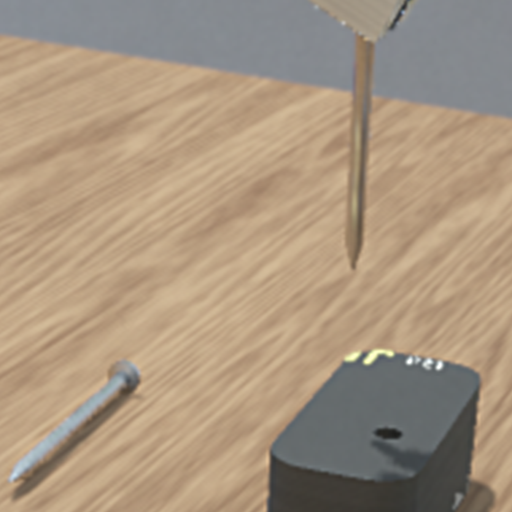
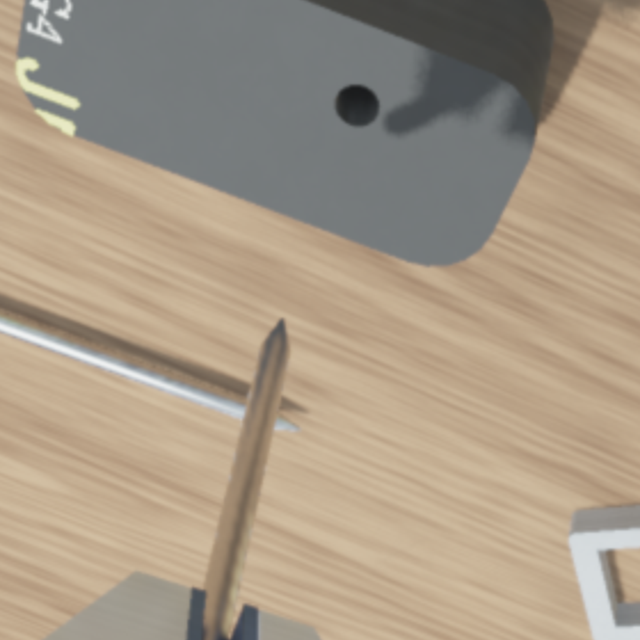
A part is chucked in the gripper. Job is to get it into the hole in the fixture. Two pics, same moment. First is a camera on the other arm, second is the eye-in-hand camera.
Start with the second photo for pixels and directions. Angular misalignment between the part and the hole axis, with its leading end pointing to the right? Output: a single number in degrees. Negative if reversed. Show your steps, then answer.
Leading end at (282, 319)
30 mm back along its center line: (230, 545)
If it were straight, that would be at (209, 537)
The difference has a component of 23.3 px to the right
At about 11.63 px/mm, that's 23.3 / 11.63 = 2.0 mm
Its rear end leans asin(2.0 / 30) = 4° that way, so its leading end points to the left
Answer: -4
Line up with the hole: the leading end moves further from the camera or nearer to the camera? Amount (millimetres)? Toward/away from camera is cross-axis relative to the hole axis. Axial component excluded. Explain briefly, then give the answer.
The second photo: leading end at (282, 319), hole at (357, 105)
The first photo: leading end at (352, 270), hole at (388, 433)
Let g be the gap along the axis, d the offset away from the second photo's camera, and s the offset to the right in the second photo
s ≈ -0.3 mm
In the second photo it looks 21.0 mm out along the axis: 0.52 g + 0.85 d = 21.0
In the first photo it looks 25.4 mm out along the axis: 0.92 g + 0.08 d - 0.38 s = 25.4
Solving: g = 26.8 mm, d = 8.3 mm
Answer: 8.3 mm nearer
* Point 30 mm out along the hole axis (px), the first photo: (403, 259)
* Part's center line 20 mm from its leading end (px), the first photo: (359, 149)
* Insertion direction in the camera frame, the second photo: [0.22, -0.76, 0.61]
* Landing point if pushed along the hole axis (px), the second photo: (333, 168)
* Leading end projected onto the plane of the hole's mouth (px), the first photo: (341, 424)
